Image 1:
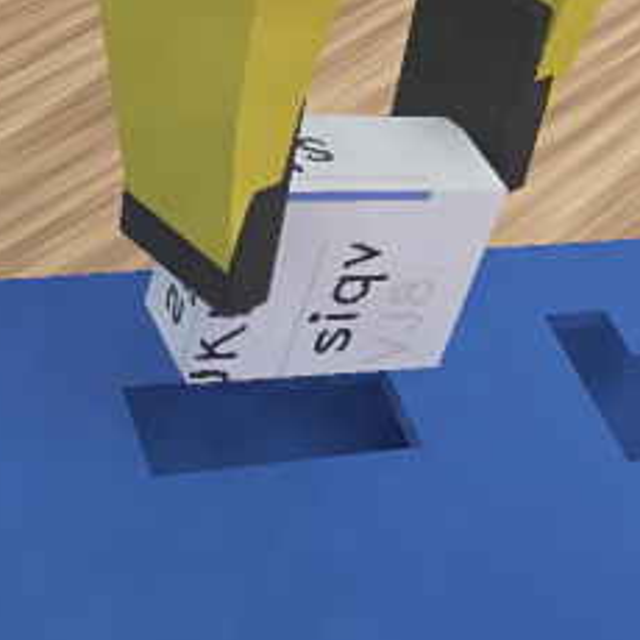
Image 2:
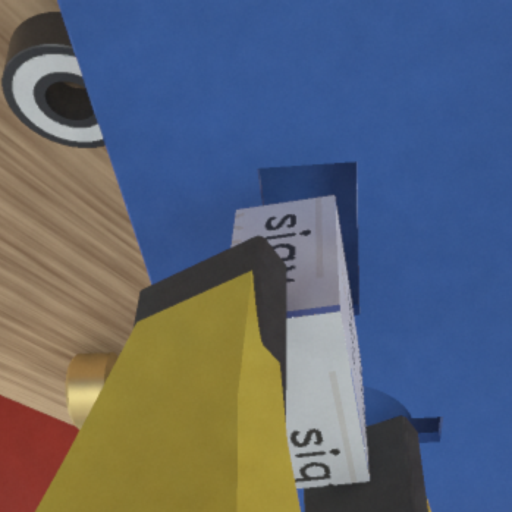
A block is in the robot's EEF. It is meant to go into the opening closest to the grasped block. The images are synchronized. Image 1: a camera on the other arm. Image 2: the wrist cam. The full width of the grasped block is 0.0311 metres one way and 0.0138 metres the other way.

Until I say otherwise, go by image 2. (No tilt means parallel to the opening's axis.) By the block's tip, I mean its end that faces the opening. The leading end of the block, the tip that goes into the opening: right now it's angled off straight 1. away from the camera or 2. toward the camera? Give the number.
1

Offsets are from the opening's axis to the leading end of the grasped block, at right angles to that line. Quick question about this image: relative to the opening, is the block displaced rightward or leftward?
It's displaced leftward.

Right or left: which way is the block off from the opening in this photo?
It's off to the left.

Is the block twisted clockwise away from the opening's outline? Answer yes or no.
No

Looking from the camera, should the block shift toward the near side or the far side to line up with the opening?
Far side

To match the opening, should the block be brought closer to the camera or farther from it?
Farther

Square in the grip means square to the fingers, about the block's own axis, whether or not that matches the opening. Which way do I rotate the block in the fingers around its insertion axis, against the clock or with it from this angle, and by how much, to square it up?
Against the clock, 20.0°

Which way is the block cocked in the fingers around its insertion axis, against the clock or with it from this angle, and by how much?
With the clock, 20.0°

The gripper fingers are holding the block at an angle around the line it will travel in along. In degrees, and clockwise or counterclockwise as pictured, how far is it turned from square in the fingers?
20.0 degrees, clockwise
